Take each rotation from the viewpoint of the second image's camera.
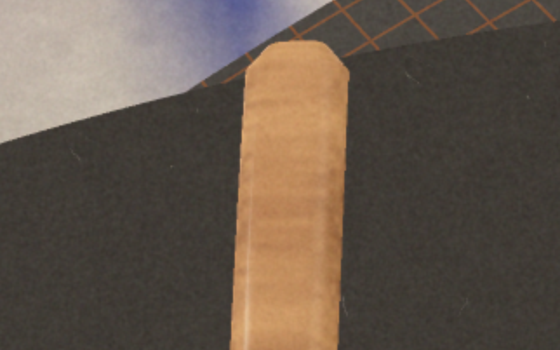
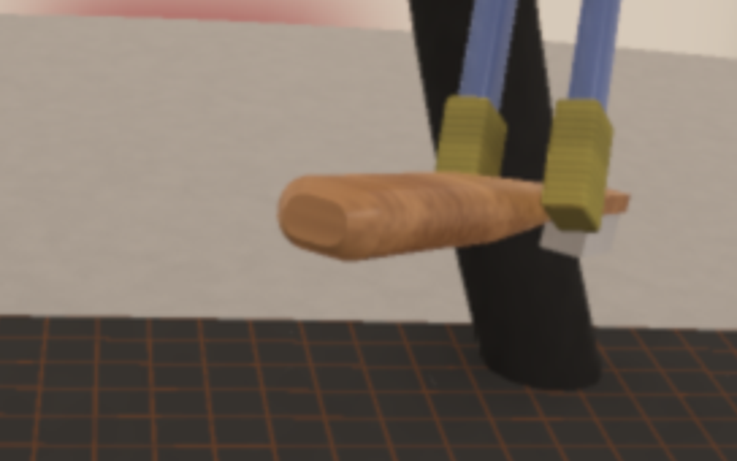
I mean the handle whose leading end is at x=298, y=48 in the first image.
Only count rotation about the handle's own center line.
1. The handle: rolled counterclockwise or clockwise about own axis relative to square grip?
clockwise
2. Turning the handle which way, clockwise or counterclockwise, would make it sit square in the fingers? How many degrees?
counterclockwise, 12 degrees
